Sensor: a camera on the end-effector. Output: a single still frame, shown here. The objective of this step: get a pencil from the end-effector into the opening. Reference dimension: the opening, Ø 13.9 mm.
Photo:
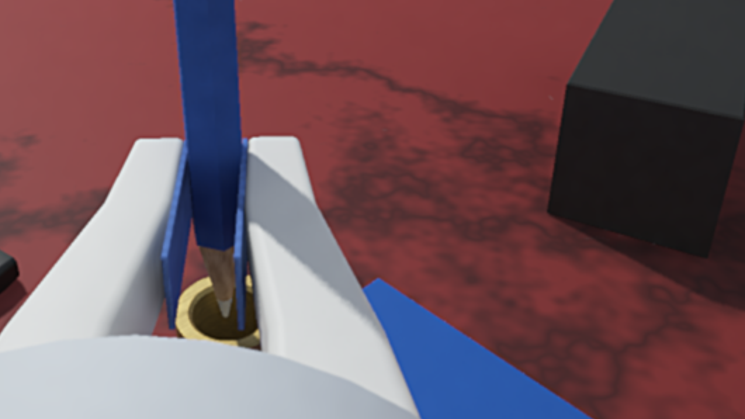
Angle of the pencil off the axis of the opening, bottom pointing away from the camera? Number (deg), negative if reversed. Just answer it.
0

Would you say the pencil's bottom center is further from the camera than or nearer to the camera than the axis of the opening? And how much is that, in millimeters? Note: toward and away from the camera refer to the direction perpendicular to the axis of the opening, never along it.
nearer, 1.3 mm

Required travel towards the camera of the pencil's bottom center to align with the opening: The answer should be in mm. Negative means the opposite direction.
-1.3

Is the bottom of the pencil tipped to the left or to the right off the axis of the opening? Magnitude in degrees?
0 degrees

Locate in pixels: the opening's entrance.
(228, 310)

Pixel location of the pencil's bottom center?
(225, 315)

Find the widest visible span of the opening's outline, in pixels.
74 px

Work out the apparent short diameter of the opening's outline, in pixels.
53 px

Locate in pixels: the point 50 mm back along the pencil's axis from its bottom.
(208, 75)

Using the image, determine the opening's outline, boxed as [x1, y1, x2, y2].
[191, 284, 265, 338]

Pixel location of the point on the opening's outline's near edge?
(230, 338)

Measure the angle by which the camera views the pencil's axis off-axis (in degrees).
46 degrees

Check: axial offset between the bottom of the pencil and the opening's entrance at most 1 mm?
yes

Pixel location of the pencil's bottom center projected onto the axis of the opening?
(228, 309)

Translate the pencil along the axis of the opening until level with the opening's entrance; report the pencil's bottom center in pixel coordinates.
(225, 315)
